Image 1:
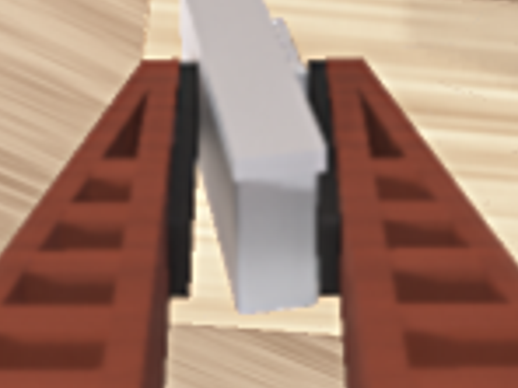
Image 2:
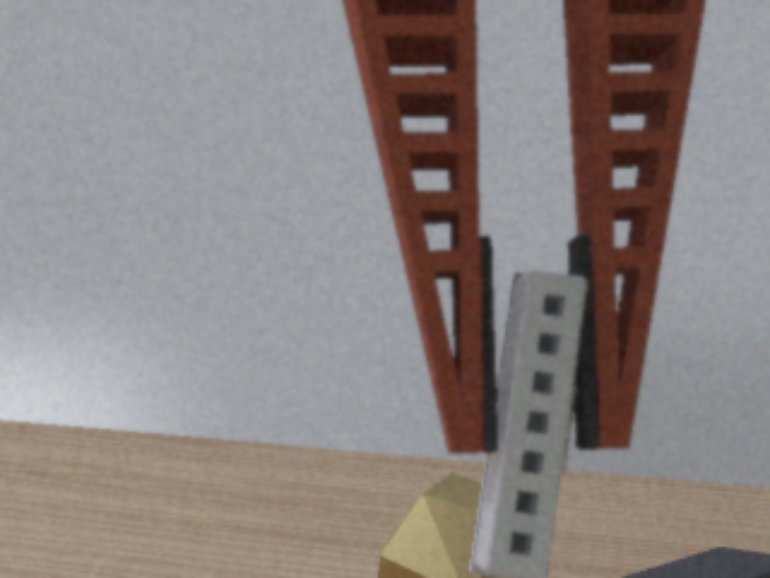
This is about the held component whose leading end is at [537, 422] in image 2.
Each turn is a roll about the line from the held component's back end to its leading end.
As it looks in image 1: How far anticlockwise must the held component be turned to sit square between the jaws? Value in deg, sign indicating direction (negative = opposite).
-10.3
